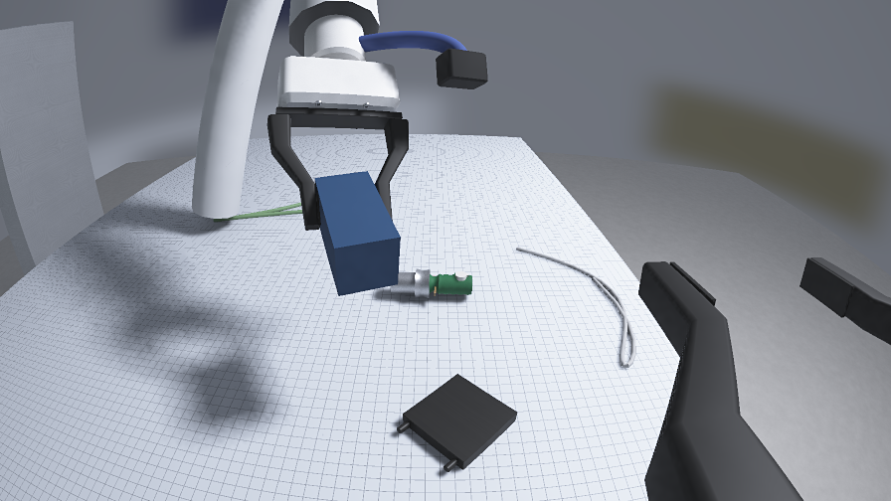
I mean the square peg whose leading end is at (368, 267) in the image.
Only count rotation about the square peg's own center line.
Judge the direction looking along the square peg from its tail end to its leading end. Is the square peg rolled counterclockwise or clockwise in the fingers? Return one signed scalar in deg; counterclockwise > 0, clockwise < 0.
-8
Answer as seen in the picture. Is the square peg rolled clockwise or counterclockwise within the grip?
counterclockwise
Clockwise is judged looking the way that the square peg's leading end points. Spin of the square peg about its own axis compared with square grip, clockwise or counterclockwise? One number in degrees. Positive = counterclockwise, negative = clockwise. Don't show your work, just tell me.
-8
